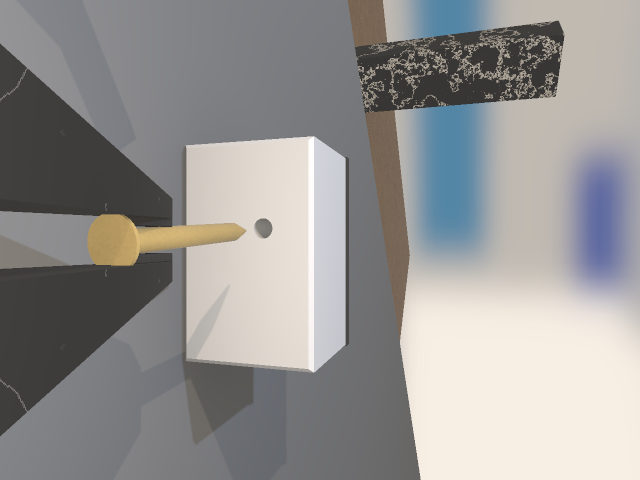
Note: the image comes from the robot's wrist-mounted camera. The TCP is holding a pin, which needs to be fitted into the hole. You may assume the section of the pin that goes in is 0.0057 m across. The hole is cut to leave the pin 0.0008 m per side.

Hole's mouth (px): (263, 228)
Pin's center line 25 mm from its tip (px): (203, 234)
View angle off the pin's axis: 27 degrees
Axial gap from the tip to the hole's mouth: 12.3 mm
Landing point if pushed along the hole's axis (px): (261, 231)

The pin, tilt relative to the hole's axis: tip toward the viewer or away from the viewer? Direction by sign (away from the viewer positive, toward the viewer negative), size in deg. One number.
0

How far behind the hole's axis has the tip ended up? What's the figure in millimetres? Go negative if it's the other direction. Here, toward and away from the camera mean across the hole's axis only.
0.7

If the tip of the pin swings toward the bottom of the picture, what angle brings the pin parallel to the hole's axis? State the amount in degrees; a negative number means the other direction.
4

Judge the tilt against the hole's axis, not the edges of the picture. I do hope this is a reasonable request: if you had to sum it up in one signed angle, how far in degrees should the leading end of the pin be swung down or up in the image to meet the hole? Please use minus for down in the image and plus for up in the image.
-4°

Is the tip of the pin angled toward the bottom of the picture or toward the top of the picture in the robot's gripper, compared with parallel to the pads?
Up
